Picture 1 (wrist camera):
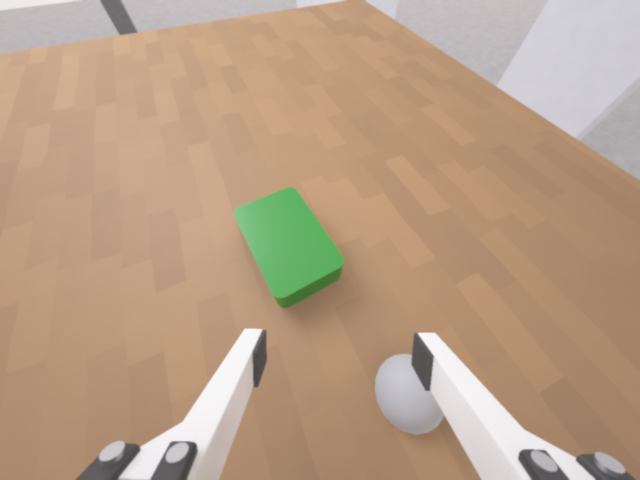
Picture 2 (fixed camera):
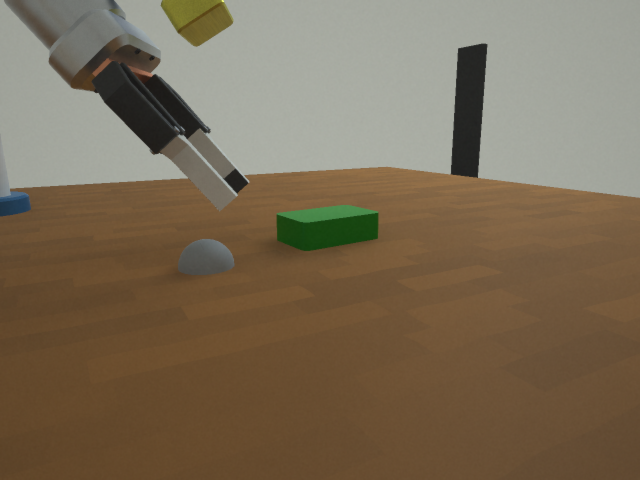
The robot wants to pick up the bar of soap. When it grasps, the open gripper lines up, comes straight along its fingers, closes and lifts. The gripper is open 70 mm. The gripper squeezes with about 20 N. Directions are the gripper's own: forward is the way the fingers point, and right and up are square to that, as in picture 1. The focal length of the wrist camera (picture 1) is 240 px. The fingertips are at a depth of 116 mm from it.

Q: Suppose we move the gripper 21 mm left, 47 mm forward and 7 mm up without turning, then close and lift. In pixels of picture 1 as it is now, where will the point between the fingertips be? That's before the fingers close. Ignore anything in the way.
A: (302, 293)

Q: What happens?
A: It slips out as the fingers close.

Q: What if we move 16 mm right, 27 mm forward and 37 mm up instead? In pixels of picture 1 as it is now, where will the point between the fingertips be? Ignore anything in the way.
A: (366, 258)
